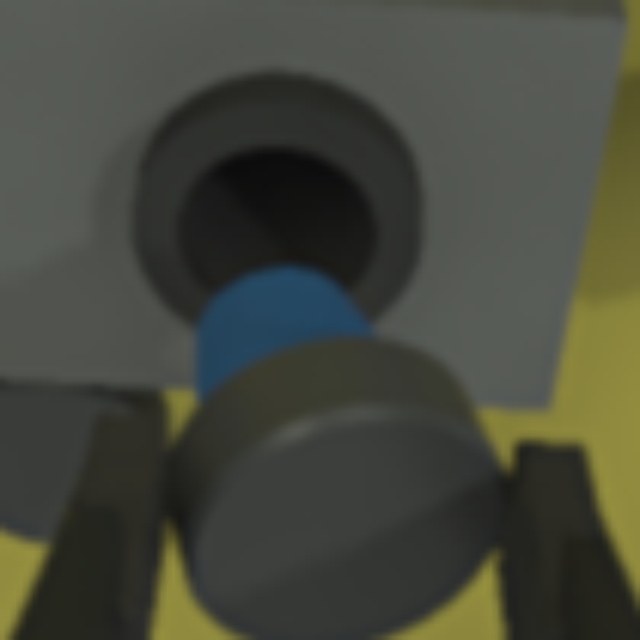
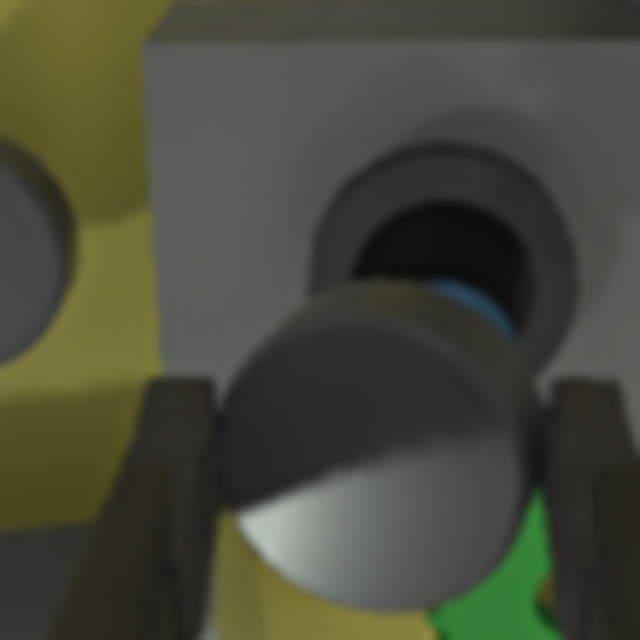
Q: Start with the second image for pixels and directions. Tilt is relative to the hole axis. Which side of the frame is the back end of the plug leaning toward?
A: Left
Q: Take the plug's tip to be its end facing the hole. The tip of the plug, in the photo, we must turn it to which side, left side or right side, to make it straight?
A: left
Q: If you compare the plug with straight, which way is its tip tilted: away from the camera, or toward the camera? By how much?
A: Away from the camera, 2 degrees
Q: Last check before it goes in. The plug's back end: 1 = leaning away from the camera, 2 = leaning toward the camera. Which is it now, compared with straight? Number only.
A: 2
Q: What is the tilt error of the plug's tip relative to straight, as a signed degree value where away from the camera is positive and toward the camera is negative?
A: +2°
